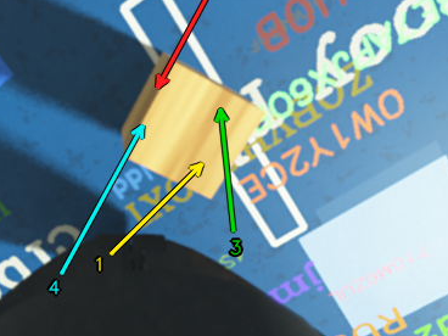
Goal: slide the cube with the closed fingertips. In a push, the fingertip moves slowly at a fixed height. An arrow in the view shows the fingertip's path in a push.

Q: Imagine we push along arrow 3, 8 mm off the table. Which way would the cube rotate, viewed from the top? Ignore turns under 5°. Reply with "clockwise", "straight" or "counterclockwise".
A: counterclockwise
